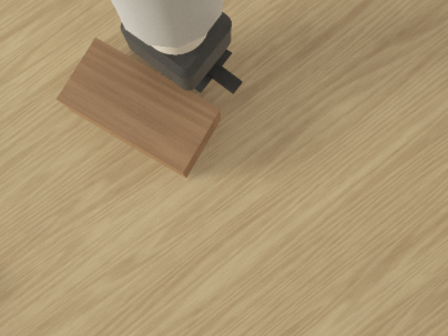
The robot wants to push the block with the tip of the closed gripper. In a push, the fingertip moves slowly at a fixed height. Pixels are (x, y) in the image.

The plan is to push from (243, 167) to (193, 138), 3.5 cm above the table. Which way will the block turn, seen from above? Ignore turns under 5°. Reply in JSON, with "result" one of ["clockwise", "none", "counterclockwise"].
{"result": "none"}

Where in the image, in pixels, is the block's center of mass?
(142, 110)

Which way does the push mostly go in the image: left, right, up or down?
left
